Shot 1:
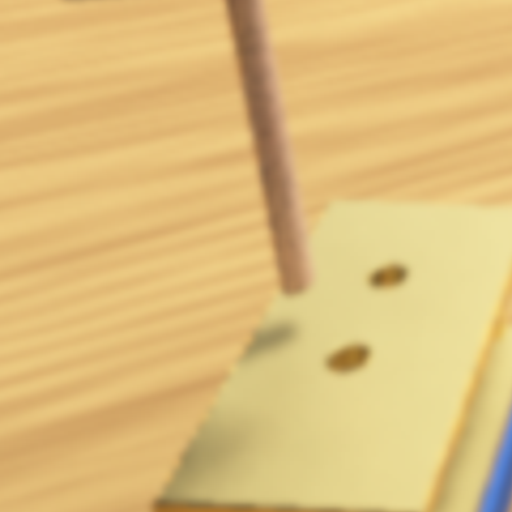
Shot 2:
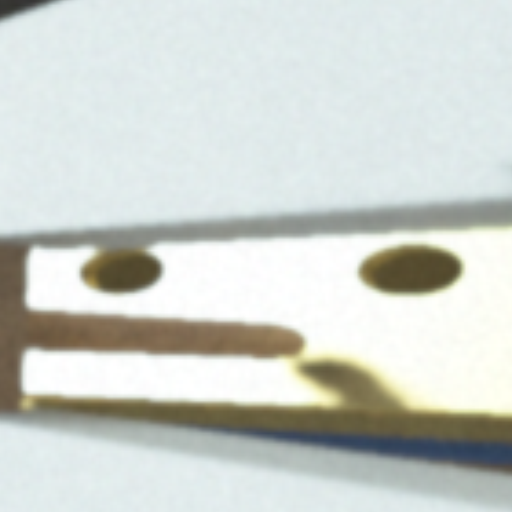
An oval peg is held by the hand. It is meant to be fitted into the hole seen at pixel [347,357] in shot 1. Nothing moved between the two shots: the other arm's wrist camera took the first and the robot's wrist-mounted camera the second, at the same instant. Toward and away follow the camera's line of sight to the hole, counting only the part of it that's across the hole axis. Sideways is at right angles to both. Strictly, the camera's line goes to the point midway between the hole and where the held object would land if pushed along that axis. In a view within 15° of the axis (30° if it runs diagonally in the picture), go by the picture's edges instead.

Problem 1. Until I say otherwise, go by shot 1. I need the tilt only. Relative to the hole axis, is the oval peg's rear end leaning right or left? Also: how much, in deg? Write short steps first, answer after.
Leading end at (299, 284)
30 mm back along its center line: (247, 17)
If it were straight, that would be at (288, 16)
The difference has a component of 40.7 px left
At about 9.36 px/mm, that's 40.7 / 9.36 = 4.3 mm
Its rear end leans asin(4.3 / 30) = 8° that way, so its leading end points right
Answer: 8 degrees left
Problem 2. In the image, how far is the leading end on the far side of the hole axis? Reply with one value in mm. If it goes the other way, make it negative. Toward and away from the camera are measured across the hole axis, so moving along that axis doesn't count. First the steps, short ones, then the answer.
Shot 1: leading end at (299, 284), hole at (347, 357)
Shot 2: leading end at (264, 340), hole at (409, 269)
Let g be the gap along the axis, d the offset away from shot 1's camera, and s the offset to the right in shot 1
s ≈ -5.1 mm
In shot 1 it looks 8.3 mm out along the axis: 0.94 g + 0.35 d = 8.3
In shot 2 it looks 7.9 mm out along the axis: 0.46 g + 0.74 d + 0.5 s = 7.9
Solving: g = 4.6 mm, d = 11.2 mm
Answer: 11.2
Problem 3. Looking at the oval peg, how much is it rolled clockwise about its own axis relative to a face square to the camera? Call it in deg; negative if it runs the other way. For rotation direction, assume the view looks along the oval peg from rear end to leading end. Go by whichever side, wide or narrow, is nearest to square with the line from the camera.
15
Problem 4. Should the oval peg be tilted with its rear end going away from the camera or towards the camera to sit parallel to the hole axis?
Towards
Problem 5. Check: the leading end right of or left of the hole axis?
Left
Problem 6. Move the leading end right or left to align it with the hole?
Right
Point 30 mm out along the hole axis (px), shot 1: (339, 86)
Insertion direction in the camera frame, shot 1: [-0.02, 0.88, 0.48]
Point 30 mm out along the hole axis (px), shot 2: (234, 191)
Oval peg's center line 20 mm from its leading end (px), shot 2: (138, 334)
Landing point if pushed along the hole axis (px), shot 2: (290, 350)
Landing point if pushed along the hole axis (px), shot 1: (300, 323)
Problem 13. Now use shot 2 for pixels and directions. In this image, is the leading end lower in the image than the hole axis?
Yes
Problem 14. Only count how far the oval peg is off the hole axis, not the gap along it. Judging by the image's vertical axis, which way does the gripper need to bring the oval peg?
Up
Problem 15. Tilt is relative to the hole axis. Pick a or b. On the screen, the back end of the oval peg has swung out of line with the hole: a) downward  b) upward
a
